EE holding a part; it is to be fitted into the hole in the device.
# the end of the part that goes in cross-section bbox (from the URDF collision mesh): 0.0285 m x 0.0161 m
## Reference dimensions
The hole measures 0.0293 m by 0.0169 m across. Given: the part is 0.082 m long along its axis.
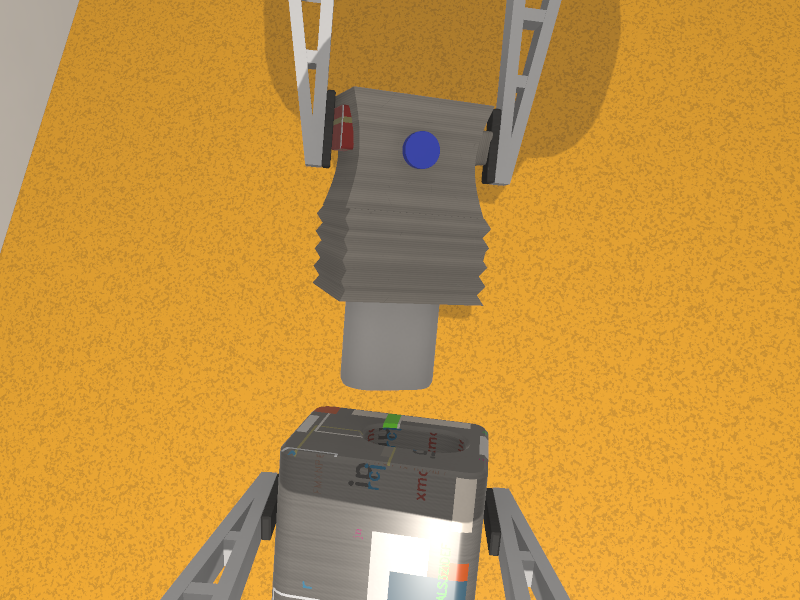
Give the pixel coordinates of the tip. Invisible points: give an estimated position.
(386, 383)

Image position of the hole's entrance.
(414, 437)

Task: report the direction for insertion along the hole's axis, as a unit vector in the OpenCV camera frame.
[-0.08, 0.99, 0.14]

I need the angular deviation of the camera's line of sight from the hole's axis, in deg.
70°

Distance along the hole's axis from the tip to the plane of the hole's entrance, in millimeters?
10 mm

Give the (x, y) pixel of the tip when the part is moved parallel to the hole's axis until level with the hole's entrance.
(383, 416)

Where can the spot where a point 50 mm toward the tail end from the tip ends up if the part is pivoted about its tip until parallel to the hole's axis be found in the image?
(399, 217)

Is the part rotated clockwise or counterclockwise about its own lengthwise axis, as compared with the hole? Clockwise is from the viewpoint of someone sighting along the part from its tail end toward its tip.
counterclockwise

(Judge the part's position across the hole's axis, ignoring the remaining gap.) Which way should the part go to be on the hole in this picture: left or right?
right

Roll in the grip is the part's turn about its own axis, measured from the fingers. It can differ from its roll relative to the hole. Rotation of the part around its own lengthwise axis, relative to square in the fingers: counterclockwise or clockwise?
counterclockwise

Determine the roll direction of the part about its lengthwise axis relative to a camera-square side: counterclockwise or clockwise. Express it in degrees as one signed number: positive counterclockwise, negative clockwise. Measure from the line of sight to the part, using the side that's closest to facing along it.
19

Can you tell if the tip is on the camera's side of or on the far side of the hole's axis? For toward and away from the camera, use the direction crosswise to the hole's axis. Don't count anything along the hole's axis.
far side

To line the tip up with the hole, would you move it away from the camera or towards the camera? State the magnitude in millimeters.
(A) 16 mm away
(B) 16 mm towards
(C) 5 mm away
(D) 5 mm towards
B

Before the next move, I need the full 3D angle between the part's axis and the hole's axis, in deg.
0°
